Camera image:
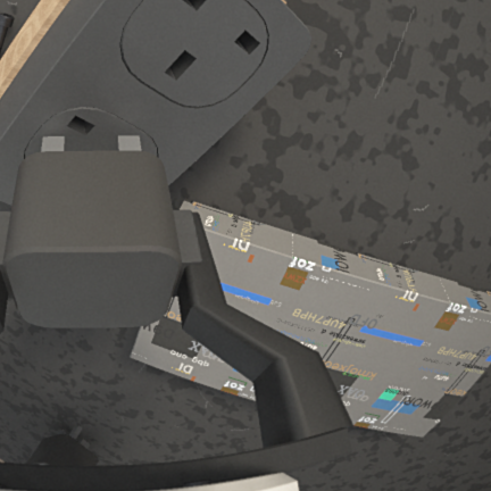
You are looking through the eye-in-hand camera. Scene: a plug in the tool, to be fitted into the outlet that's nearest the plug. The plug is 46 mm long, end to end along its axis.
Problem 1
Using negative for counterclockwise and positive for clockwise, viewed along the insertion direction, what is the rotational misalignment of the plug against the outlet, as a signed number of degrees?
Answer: -36°
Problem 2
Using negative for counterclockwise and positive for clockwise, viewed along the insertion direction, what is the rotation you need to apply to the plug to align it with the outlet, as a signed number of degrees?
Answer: +36°
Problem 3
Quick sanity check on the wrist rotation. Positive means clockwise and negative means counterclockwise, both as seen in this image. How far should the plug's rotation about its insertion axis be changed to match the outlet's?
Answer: 36°
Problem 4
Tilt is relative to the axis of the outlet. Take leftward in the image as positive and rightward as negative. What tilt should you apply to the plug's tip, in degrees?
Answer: 4°
